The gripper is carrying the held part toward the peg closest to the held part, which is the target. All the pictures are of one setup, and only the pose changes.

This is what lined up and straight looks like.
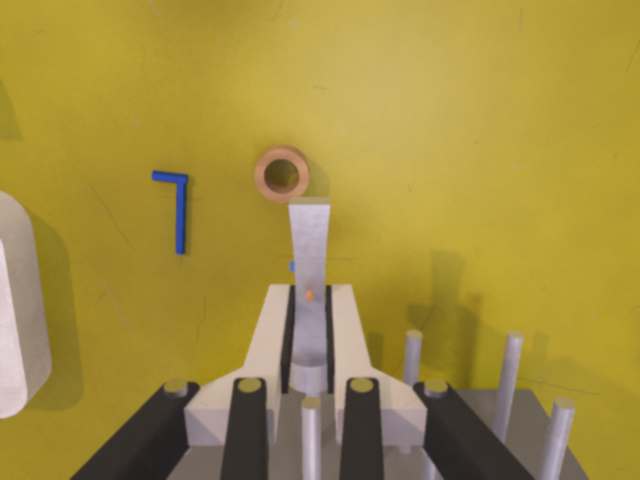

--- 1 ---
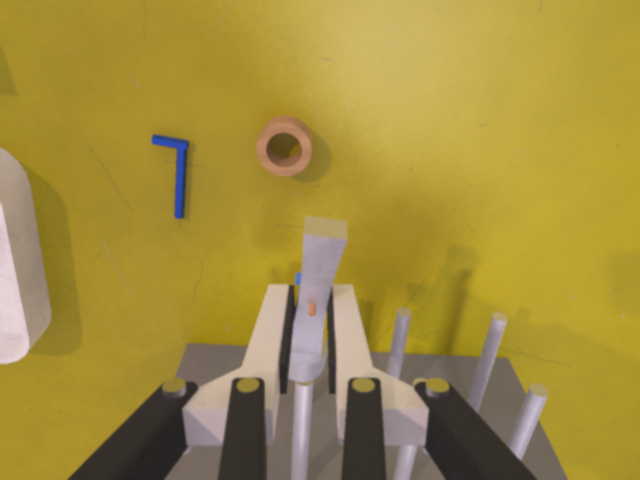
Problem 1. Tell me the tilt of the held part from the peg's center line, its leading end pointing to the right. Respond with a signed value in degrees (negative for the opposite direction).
-5
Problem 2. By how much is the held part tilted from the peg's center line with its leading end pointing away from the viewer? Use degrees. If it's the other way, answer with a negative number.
11
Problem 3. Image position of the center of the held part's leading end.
(300, 361)

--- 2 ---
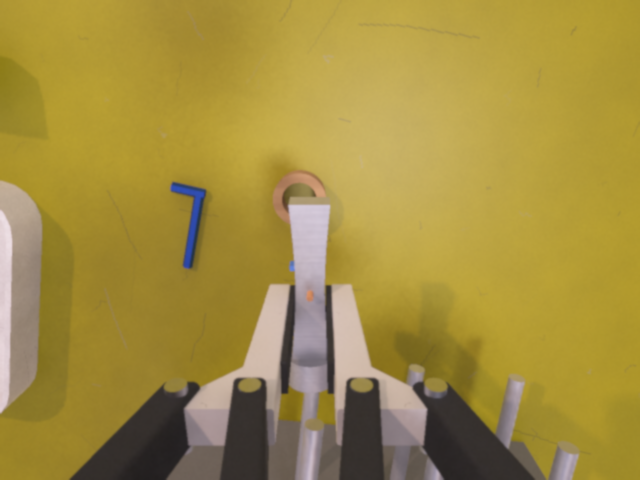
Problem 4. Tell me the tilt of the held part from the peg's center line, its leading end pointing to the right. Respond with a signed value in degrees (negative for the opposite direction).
6
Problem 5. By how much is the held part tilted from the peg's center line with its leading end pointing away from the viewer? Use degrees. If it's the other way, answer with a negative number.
6
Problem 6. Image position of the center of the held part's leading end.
(311, 377)

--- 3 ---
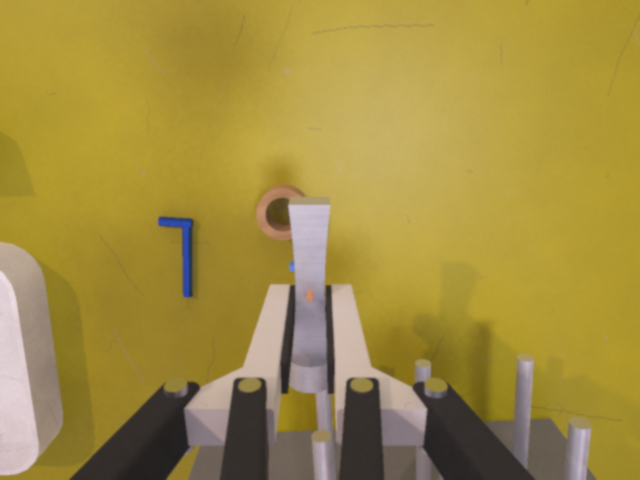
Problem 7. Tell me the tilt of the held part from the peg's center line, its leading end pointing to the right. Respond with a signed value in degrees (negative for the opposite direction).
-3
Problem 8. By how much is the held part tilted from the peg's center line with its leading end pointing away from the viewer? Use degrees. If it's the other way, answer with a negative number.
6
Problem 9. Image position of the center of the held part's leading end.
(311, 377)

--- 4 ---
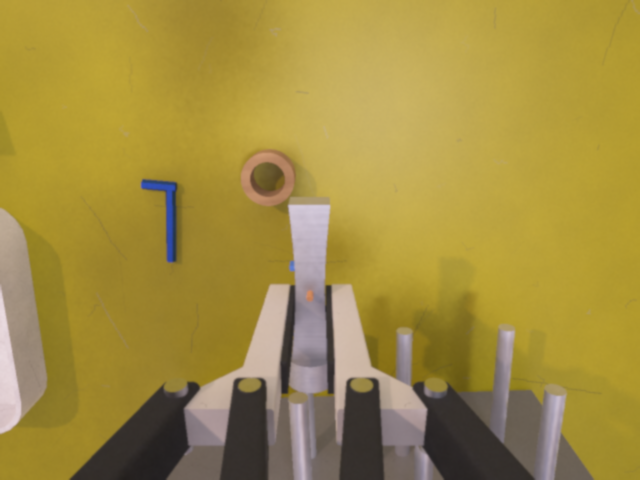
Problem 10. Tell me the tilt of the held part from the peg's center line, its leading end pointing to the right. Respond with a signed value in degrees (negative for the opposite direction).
-2
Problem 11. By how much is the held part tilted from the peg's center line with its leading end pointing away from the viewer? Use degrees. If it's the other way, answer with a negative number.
3
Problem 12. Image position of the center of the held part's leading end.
(311, 377)

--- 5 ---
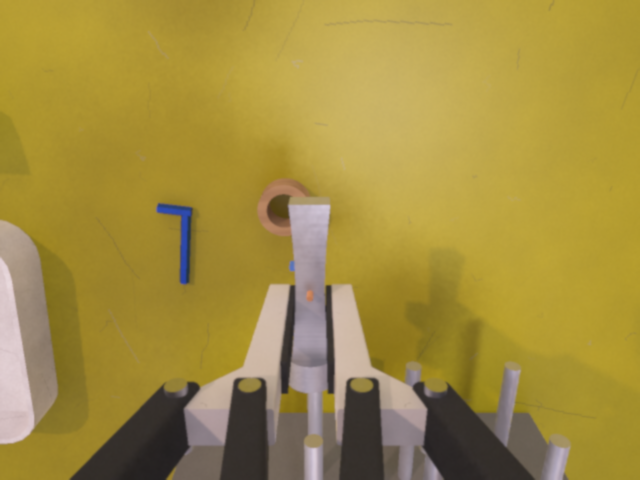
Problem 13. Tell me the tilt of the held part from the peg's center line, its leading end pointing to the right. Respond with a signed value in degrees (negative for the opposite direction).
0
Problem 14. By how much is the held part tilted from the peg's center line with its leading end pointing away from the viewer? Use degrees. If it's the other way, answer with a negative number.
0
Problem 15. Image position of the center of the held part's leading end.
(311, 377)

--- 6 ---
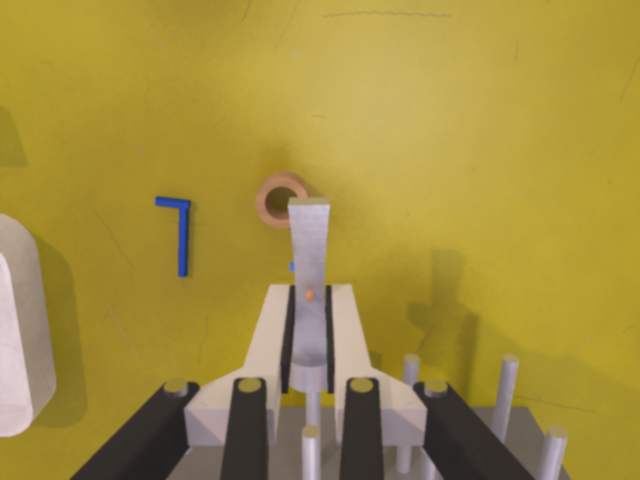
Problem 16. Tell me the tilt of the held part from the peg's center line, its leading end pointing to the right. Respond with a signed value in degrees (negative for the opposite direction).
0
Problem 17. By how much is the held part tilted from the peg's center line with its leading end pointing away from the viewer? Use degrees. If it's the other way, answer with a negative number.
0
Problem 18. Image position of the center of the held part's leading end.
(311, 377)

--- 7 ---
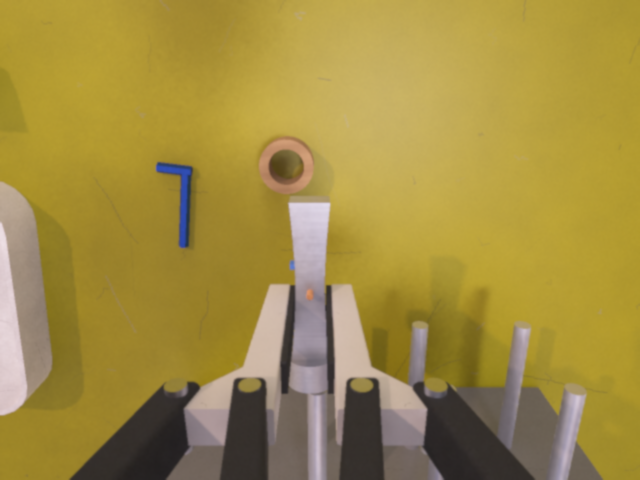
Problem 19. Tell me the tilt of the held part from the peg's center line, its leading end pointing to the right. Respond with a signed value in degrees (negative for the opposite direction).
0
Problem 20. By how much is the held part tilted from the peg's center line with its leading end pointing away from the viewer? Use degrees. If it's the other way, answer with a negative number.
0
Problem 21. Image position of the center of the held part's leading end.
(310, 378)
